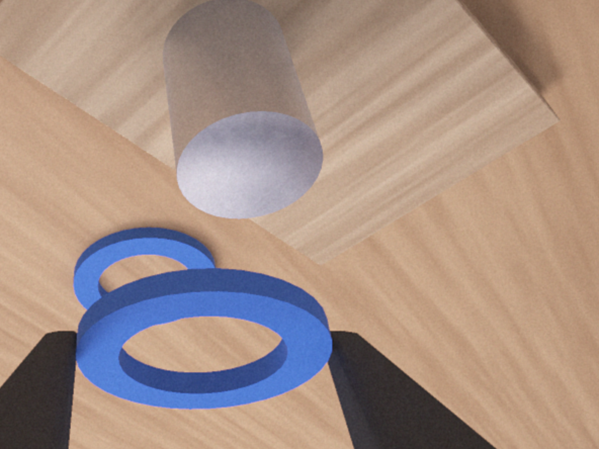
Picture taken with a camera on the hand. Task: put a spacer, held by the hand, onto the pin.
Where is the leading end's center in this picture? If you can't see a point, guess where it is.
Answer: (200, 336)
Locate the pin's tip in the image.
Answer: (249, 169)
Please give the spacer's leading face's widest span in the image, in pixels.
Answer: 250 px
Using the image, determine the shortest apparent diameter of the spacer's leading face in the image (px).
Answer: 120 px
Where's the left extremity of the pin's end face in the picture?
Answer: (177, 181)
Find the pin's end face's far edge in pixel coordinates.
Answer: (255, 217)
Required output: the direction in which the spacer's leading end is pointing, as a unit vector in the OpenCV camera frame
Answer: [0.00, -0.78, 0.63]
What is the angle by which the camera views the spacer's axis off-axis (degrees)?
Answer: 62°
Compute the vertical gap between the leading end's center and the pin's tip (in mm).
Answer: 18 mm
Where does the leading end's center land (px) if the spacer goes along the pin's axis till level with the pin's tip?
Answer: (190, 253)
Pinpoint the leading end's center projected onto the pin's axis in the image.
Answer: (268, 253)
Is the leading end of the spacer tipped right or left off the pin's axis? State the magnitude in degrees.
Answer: Right, 3°
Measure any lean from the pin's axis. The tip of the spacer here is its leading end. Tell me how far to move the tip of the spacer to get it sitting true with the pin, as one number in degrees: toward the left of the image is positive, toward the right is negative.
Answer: 3°
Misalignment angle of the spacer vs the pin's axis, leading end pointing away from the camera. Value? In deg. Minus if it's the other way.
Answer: -4
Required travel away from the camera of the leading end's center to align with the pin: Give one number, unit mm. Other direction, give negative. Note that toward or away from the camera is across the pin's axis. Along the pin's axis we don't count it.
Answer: -19
